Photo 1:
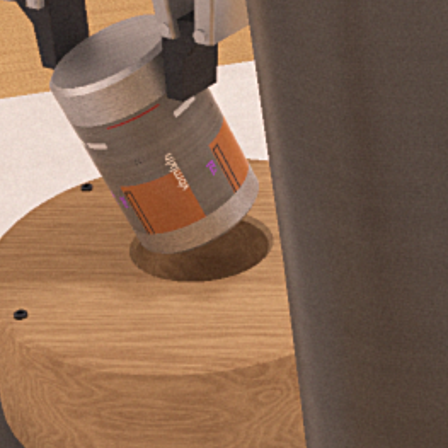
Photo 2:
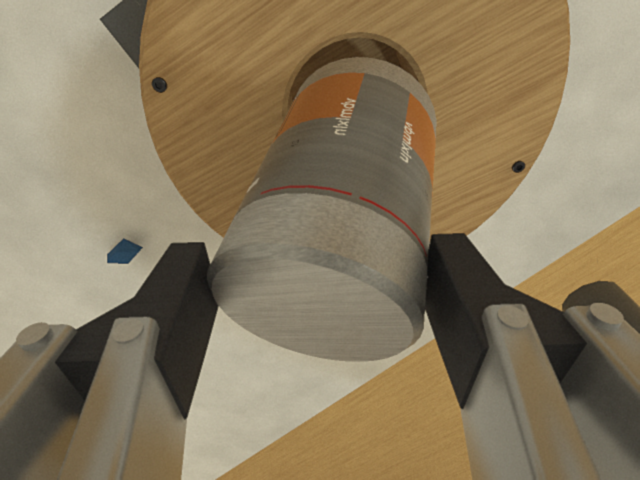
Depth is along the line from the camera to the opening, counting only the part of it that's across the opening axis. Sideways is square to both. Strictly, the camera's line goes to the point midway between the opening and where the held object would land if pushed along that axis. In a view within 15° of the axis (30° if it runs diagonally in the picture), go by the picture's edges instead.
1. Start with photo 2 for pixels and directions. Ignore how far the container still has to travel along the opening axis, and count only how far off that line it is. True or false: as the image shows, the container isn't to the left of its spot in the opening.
True
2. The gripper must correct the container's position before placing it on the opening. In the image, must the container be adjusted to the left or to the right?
To the left
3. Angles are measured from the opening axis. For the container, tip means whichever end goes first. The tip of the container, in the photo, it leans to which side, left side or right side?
right
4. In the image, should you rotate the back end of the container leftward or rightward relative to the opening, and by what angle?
Rightward, 19°
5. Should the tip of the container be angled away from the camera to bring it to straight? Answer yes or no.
yes
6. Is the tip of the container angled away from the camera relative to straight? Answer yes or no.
no
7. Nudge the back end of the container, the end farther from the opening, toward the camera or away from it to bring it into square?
Toward the camera
